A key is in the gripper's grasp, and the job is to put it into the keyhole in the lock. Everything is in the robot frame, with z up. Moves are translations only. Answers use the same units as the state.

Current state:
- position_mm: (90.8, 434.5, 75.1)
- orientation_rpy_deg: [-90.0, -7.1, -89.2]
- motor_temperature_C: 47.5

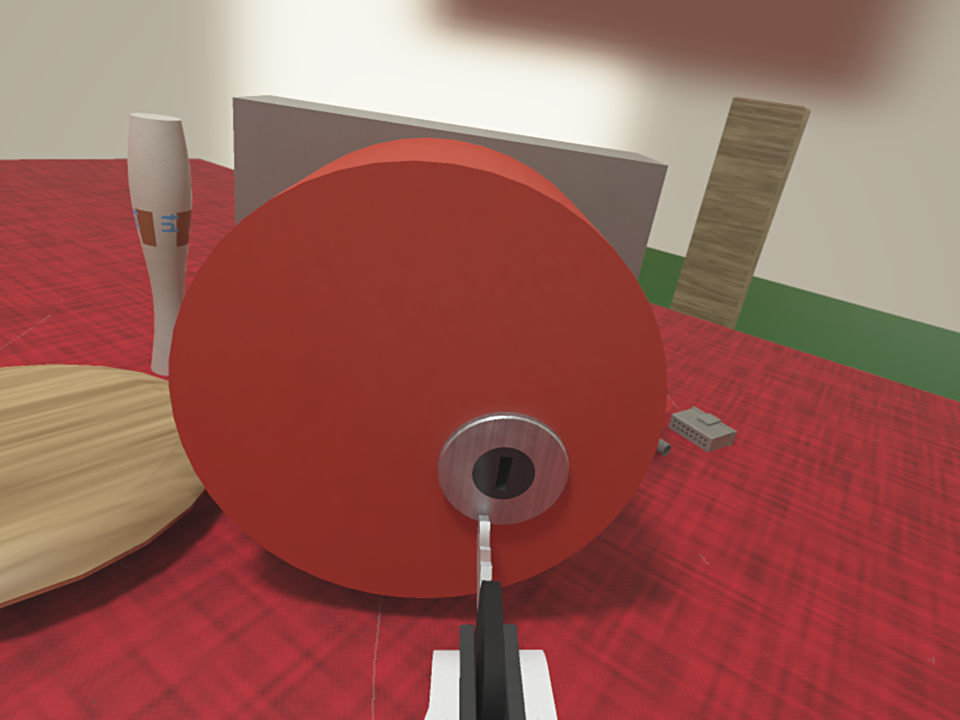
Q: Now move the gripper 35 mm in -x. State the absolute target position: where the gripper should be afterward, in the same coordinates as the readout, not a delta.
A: (55.8, 434.5, 75.1)
